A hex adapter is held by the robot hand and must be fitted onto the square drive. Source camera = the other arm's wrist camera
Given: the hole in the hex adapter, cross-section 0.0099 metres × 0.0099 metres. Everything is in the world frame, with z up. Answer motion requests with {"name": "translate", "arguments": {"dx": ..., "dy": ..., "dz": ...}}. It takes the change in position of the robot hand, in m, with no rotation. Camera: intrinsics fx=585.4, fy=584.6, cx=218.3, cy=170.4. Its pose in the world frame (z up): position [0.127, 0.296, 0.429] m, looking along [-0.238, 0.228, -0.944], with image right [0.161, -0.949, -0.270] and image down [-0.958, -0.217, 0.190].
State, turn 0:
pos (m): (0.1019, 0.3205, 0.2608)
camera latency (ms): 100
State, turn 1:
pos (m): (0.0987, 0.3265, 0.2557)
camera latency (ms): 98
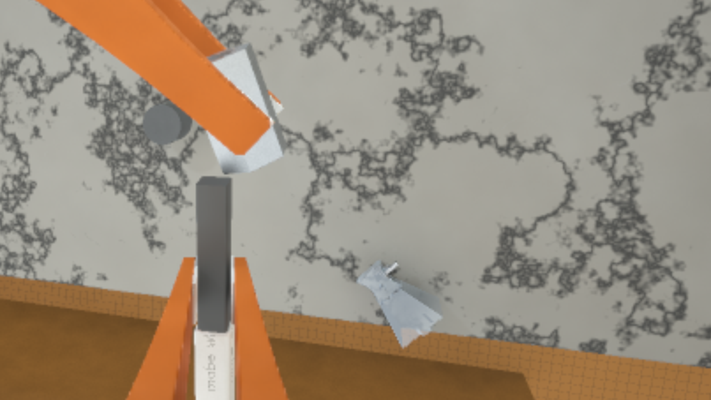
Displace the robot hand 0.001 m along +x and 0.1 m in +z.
{"name": "translate", "arguments": {"dx": 0.0010, "dy": 0.0000, "dz": 0.1000}}
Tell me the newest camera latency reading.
98 ms
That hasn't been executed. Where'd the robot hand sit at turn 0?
(0.1019, 0.3205, 0.2608)
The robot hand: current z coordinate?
0.2557
